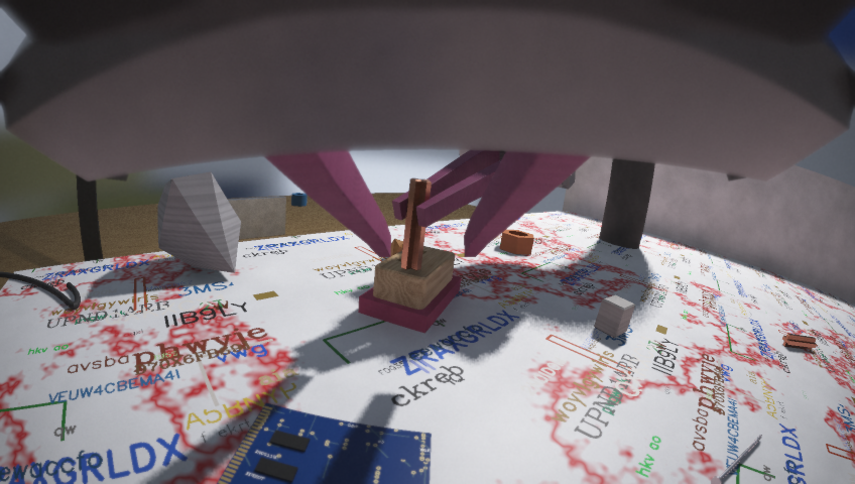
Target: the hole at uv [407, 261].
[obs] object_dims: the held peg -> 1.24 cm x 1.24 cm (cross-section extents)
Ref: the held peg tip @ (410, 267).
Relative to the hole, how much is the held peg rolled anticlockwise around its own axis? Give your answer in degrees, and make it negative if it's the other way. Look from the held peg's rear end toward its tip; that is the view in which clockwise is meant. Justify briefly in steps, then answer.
Across its tip, its midline runs from (404, 264) to (417, 270)
Matched to the hole, that would run from (402, 265) to (419, 269)
So it's rolled about 19° clockwise
So: -19
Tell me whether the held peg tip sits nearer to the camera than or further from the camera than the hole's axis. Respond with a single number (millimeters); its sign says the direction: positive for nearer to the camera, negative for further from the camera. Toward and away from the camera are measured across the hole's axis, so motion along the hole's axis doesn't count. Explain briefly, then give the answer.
Tip at (410, 267), hole at (407, 261)
Gap along the axis ≈ 2.3 mm
Pushed straight in, it lands at (410, 271)
Its miss has a component of 9.3 px nearer to the camera
Scale that way ≈ 0.54 px/mm
Offset = 9.3 / 0.54 = 17.2 mm
So: 17.2
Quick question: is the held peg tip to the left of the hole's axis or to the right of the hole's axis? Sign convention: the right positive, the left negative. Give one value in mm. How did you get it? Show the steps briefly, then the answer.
Tip at (410, 267), hole at (407, 261)
Gap along the axis ≈ 2.3 mm
Pushed straight in, it lands at (410, 271)
Its miss has a component of 4.2 px to the right
Scale that way ≈ 1.62 px/mm
Offset = 4.2 / 1.62 = 2.6 mm
So: 2.6
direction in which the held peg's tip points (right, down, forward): [-0.12, 0.96, 0.26]
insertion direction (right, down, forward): [-0.12, 0.96, 0.26]
